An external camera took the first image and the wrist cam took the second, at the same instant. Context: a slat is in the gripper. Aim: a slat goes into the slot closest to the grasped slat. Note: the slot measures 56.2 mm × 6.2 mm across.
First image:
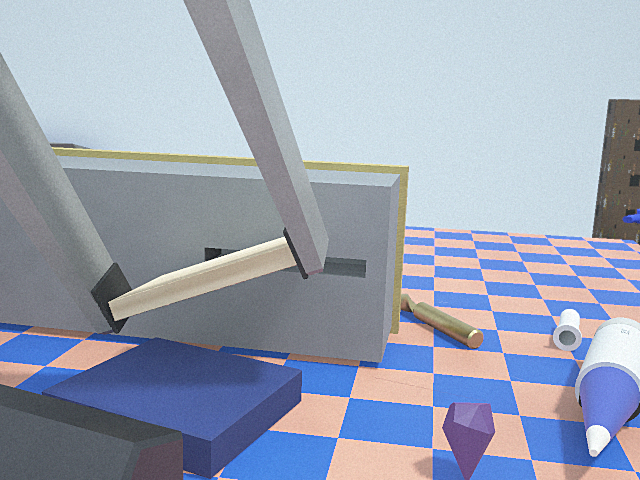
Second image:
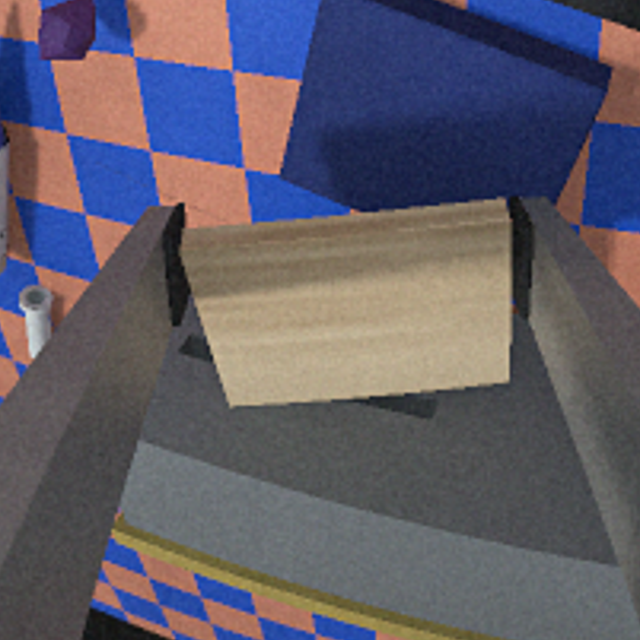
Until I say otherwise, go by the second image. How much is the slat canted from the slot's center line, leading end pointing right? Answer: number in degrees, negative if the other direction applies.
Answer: +5.4

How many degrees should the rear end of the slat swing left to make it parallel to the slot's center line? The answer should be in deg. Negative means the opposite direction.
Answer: -5.4

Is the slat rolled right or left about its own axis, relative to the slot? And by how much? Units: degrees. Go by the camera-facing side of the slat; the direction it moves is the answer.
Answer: right, 20.9 deg

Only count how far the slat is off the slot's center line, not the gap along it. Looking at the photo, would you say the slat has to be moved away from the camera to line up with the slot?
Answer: Yes

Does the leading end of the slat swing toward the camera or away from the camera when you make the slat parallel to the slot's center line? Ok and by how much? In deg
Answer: toward, 3.0 deg
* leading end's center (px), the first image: (240, 259)
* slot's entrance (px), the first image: (283, 262)
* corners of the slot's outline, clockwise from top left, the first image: (204, 247), (366, 260), (365, 278), (204, 264)
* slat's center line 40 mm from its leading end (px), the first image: (206, 280)
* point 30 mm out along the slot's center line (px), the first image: (258, 286)
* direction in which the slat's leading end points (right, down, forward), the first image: [0.12, -0.12, 0.99]
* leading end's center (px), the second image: (368, 386)
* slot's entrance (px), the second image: (304, 376)
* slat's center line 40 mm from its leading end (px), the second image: (345, 242)
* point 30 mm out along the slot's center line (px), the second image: (295, 269)
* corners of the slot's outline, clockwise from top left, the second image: (190, 333), (439, 398), (431, 420), (177, 352)
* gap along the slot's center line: 2.9 mm
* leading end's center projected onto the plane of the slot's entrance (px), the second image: (368, 395)
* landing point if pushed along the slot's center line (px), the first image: (243, 257)
